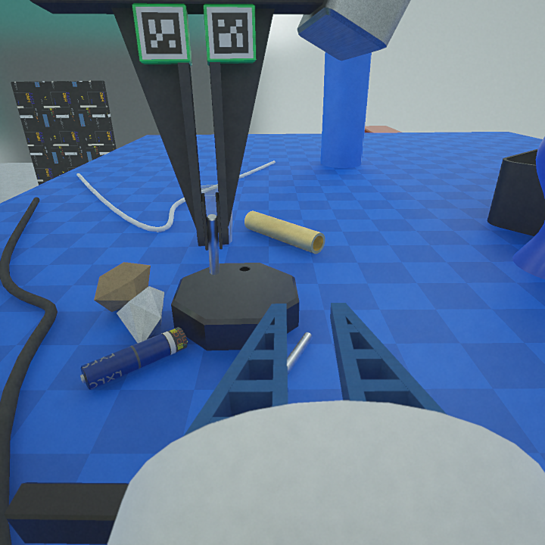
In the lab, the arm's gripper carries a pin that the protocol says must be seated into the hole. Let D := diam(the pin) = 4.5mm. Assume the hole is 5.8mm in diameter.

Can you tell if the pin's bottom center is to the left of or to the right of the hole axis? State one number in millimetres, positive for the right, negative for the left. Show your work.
Bottom at (214, 272), hole at (244, 268)
Gap along the axis ≈ 15.8 mm
Pushed straight in, it lands at (216, 301)
Its miss has a component of 29.6 px to the left
Scale that way ≈ 1.9 px/mm
Offset = 29.6 / 1.9 = 15.6 mm
So: -15.6

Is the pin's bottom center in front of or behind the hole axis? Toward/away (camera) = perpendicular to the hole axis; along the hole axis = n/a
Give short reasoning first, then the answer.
Bottom at (214, 272), hole at (244, 268)
Gap along the axis ≈ 15.8 mm
Pushed straight in, it lands at (216, 301)
Its miss has a component of 30.9 px toward the viewer
Scale that way ≈ 0.89 px/mm
Offset = 30.9 / 0.89 = 34.7 mm
So: in front

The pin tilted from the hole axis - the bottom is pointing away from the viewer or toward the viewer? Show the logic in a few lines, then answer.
If it were straight, the pin would be seen about 64° from end-on
It's seen about 48° from end-on
Its back end leans 64 - 48 = 16° toward the viewer, so its bottom points away from the viewer
So: away

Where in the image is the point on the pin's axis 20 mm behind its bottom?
(213, 238)

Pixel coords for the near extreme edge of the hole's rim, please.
(245, 270)

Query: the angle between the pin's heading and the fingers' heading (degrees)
18

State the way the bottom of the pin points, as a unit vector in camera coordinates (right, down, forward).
[-0.06, 0.74, 0.66]

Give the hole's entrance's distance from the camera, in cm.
22.3 cm

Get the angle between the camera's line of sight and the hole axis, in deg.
64

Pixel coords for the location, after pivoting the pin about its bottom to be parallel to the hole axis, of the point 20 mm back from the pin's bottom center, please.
(211, 232)
